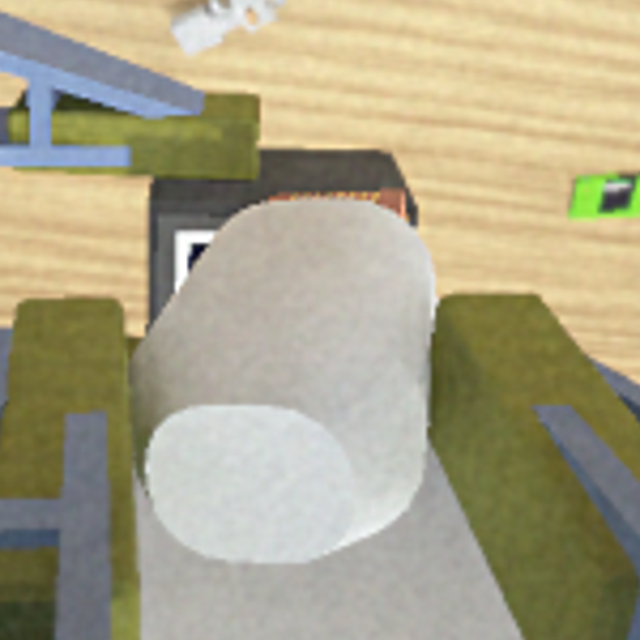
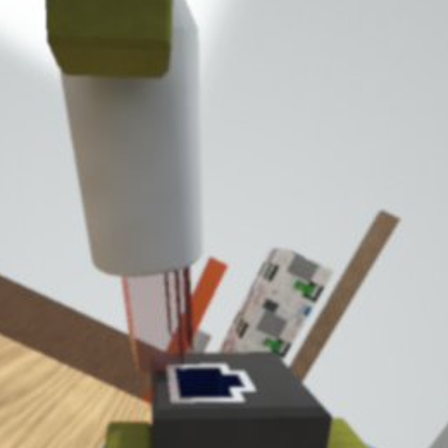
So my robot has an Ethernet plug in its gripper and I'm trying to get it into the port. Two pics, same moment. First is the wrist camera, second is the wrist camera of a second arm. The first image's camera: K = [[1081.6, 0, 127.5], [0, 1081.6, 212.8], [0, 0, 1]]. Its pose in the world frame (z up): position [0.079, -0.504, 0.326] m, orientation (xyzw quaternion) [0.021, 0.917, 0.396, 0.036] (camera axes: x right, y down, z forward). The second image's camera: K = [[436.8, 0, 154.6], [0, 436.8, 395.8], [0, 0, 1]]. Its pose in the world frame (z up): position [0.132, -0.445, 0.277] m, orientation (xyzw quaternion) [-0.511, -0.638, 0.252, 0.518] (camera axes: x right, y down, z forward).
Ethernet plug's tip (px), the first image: (339, 228)
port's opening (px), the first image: (253, 280)
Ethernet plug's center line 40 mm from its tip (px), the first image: (259, 452)
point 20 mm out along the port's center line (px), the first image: (262, 395)
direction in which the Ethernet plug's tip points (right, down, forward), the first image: [0.29, -0.29, 0.91]
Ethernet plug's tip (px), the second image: (154, 351)
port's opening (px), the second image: (201, 381)
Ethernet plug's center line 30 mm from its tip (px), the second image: (132, 123)
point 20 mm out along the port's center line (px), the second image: (206, 230)
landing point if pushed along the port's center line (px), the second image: (155, 365)
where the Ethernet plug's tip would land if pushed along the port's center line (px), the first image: (336, 218)
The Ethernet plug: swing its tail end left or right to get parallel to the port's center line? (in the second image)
right
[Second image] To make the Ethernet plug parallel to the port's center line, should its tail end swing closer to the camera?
no
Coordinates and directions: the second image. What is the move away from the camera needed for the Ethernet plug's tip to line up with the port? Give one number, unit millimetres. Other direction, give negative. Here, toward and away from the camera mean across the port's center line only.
-7
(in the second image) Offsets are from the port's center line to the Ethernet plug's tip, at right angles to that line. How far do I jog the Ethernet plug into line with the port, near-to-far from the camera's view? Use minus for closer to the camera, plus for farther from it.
-7 mm
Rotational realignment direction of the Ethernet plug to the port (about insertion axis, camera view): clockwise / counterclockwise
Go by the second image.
clockwise
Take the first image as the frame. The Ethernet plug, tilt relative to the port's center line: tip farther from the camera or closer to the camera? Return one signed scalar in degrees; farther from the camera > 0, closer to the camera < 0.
7
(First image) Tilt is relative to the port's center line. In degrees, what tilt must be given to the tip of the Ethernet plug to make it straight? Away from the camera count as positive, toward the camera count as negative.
-7°
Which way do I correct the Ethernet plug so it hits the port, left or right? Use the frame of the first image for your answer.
left
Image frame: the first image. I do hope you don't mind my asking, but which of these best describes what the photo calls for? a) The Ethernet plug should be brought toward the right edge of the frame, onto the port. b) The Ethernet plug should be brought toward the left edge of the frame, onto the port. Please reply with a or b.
b
